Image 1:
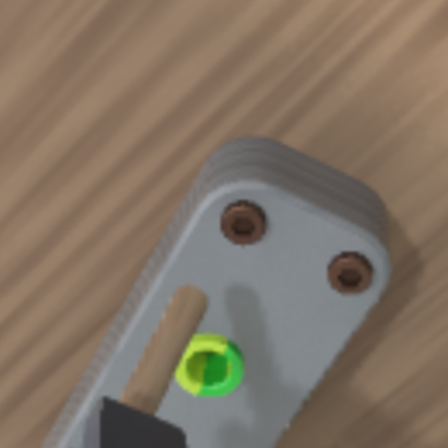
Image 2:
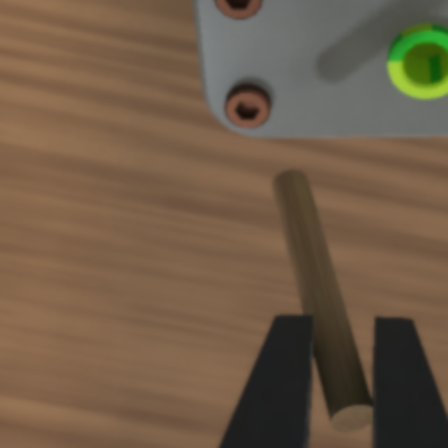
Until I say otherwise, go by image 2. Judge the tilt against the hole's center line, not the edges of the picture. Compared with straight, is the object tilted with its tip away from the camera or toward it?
It's tilted with its tip toward the camera.

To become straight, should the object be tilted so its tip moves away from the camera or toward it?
It should be tilted so its tip moves away from the camera.

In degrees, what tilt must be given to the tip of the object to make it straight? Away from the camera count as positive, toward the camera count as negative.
+9°

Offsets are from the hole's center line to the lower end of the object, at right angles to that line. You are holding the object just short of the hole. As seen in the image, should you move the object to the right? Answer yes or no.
Yes

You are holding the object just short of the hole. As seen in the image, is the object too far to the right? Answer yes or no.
No

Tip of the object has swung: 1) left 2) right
1

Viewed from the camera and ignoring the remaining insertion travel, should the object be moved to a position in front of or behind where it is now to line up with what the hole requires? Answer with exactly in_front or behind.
in_front

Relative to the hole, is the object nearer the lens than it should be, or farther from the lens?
Farther

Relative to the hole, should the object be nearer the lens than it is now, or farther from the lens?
Nearer
